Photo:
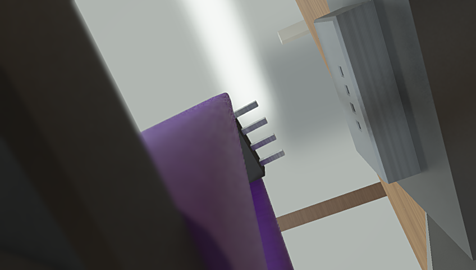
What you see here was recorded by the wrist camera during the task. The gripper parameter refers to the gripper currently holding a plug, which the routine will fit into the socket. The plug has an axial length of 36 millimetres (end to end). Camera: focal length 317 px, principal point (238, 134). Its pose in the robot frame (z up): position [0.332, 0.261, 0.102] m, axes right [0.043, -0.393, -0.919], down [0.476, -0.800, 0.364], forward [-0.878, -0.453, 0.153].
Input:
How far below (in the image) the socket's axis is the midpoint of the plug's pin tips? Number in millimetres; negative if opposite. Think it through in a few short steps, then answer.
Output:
Leading end at (270, 128), socket at (350, 99)
Gap along the axis ≈ 33.8 mm
Pushed straight in, it lands at (349, 97)
Its miss has a component of 2.5 px up in the image
Scale that way ≈ 2.49 px/mm
Offset = 2.5 / 2.49 = 1.0 mm
Answer: -1.0
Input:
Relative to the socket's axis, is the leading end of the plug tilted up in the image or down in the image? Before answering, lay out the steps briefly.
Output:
Leading end at (270, 128)
10 mm back along its center line: (249, 138)
If it were straight, that would be at (248, 136)
The difference has a component of 2.1 px down in the image
At about 2.37 px/mm, that's 2.1 / 2.37 = 0.9 mm
Its tail end leans asin(0.9 / 10) = 5° that way, so its leading end points up in the image
Answer: up
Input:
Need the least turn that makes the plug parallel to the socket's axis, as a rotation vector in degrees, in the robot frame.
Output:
[-6, 0, 0]
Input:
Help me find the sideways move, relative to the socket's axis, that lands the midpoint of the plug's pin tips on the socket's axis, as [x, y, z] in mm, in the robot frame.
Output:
[0.0, -1.1, 0.0]
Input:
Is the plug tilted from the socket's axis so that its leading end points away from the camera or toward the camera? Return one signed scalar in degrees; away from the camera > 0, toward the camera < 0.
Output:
-3
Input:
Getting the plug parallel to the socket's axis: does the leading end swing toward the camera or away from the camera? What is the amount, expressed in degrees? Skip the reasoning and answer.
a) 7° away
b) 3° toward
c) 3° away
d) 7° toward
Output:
c
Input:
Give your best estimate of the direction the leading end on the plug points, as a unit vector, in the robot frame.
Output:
[0.00, 0.11, -0.99]
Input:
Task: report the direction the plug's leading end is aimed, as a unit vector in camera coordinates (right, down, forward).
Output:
[0.87, -0.44, -0.20]
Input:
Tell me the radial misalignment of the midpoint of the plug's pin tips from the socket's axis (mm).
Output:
1.1 mm
